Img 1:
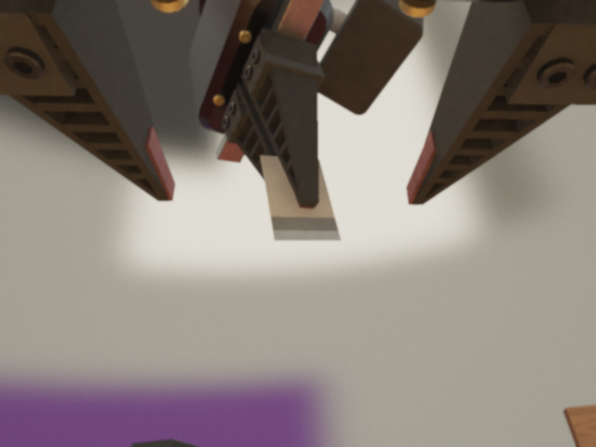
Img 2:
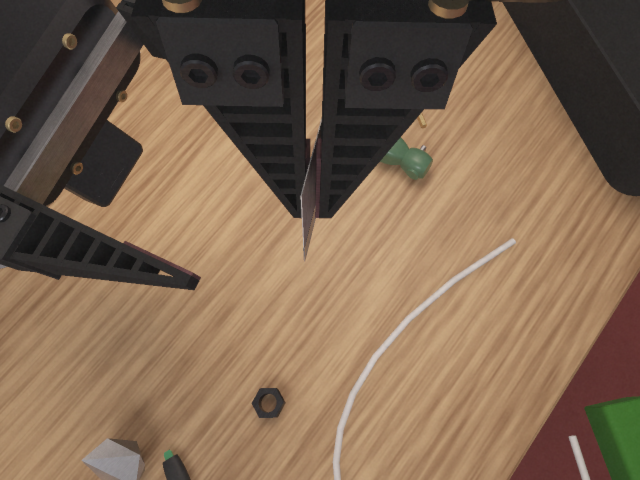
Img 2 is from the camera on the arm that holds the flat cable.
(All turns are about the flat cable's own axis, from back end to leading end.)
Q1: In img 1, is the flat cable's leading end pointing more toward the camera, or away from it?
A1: Toward

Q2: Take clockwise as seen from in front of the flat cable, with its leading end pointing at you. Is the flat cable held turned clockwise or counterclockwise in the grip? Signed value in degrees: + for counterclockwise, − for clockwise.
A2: 12

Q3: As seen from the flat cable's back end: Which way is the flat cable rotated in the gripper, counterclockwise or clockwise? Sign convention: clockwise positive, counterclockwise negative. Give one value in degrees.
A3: 12

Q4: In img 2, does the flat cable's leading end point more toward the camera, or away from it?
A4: Away
